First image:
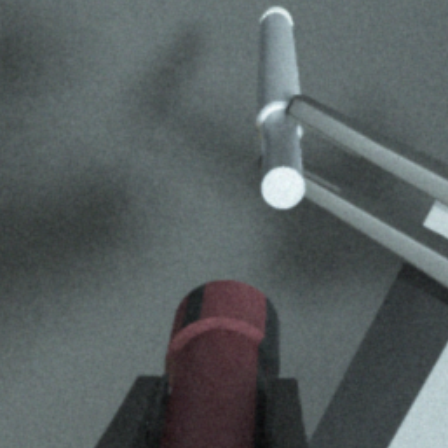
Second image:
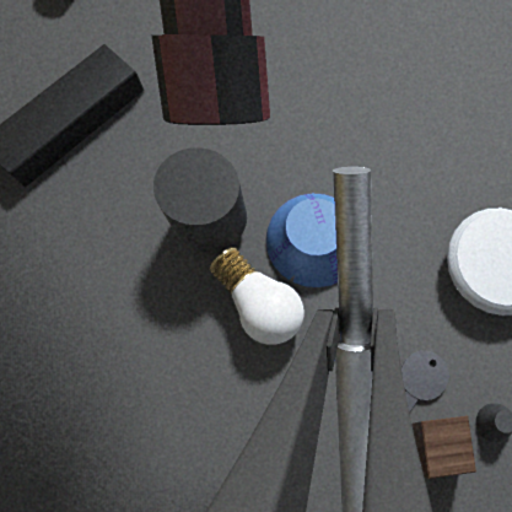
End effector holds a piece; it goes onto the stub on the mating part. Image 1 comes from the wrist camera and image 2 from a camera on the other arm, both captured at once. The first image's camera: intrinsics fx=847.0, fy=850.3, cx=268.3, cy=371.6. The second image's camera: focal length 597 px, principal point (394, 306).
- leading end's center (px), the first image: (226, 327)
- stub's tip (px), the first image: (283, 188)
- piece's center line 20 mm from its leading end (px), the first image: (219, 392)
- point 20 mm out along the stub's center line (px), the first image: (285, 237)
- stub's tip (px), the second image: (352, 170)
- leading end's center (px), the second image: (218, 119)
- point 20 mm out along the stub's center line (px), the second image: (348, 50)
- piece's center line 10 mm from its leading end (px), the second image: (211, 56)
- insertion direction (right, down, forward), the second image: [0.00, 0.91, 0.41]
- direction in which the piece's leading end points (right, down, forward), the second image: [-0.01, 0.92, 0.40]
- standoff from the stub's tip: 9 mm
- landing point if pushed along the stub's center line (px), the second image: (224, 172)
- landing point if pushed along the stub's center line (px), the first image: (228, 302)
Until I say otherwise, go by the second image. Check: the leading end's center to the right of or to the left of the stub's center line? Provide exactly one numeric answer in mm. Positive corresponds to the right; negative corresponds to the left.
-23
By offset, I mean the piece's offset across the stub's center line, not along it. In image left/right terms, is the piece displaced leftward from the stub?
Yes
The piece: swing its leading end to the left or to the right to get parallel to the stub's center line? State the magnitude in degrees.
1 deg right
